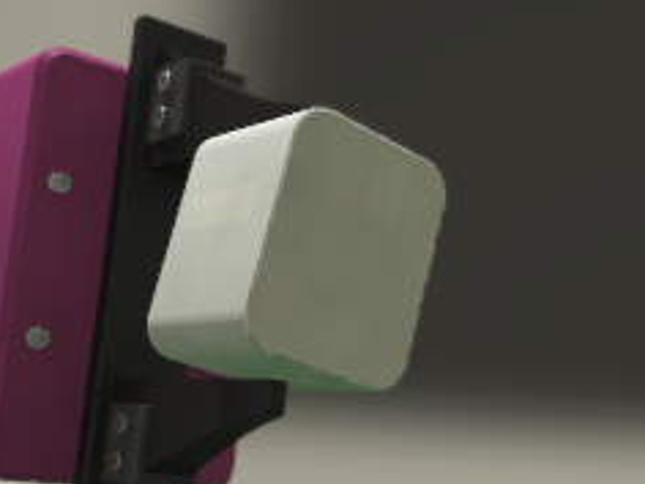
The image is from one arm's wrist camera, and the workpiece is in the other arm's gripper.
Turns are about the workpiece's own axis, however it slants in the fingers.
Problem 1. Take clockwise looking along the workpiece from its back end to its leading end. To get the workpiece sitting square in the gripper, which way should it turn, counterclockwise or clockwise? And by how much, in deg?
9° clockwise
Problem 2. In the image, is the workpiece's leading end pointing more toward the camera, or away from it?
toward
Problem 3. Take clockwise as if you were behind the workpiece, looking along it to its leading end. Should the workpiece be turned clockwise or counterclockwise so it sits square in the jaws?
clockwise
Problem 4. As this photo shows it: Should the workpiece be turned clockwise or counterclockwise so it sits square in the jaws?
counterclockwise
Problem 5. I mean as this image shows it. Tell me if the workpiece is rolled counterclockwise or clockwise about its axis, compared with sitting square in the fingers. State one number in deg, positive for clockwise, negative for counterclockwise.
9
